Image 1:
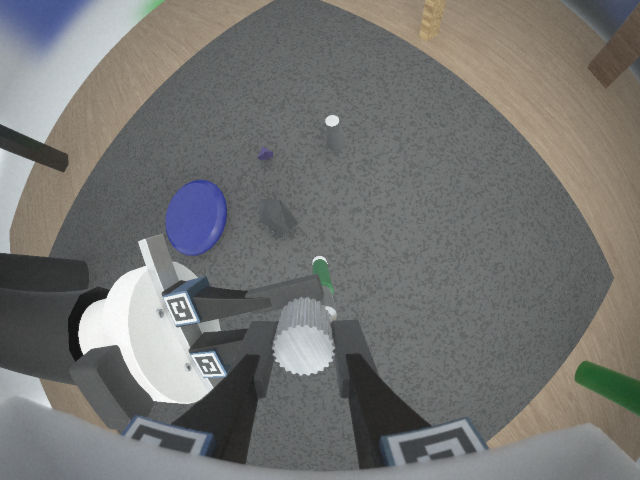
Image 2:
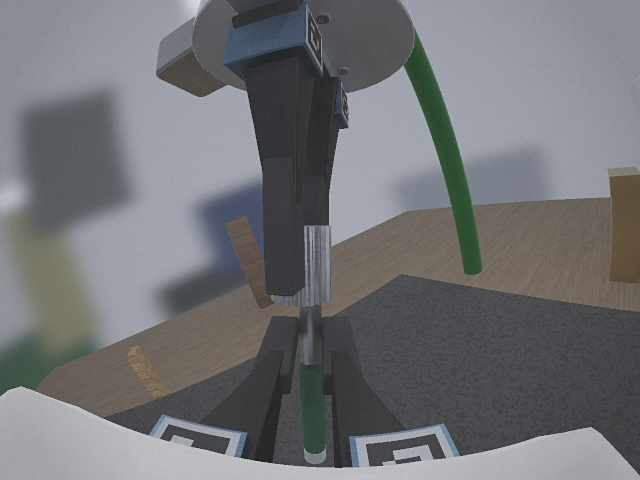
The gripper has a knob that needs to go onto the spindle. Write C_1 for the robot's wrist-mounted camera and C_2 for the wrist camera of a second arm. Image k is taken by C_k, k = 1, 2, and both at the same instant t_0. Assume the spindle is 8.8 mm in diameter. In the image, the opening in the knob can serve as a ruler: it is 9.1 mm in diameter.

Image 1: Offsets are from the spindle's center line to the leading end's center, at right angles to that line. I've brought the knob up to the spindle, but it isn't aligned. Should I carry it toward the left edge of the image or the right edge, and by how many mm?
The right edge, 8.8 mm
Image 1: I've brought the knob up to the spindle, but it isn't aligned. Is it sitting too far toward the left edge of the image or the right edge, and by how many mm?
The left edge, 8.8 mm
